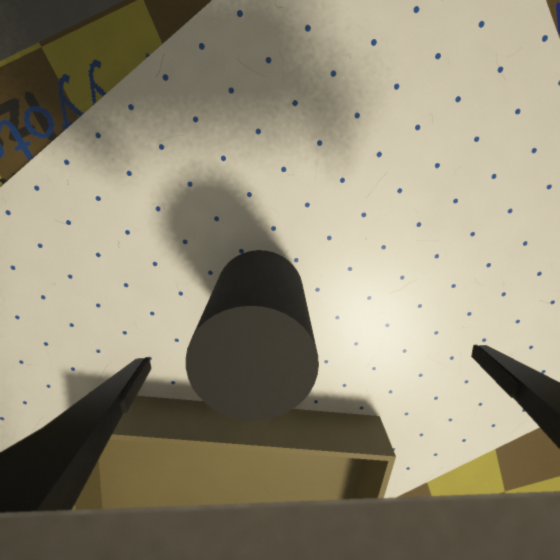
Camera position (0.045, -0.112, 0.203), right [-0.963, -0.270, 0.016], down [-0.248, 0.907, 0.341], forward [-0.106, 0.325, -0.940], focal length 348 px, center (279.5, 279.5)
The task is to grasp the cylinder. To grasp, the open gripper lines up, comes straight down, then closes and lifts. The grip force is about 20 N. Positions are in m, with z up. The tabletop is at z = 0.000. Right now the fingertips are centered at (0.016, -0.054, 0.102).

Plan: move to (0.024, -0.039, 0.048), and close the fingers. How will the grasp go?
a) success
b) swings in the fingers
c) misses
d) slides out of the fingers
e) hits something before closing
a
